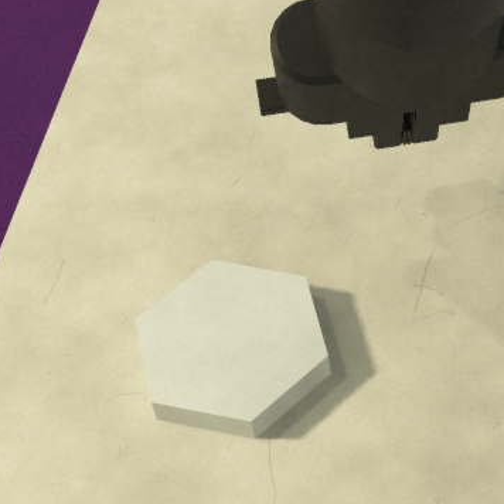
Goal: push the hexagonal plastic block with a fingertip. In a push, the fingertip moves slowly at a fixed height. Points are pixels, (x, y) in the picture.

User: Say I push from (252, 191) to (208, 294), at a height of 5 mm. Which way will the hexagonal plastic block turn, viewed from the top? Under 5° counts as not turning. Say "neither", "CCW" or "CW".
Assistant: CCW
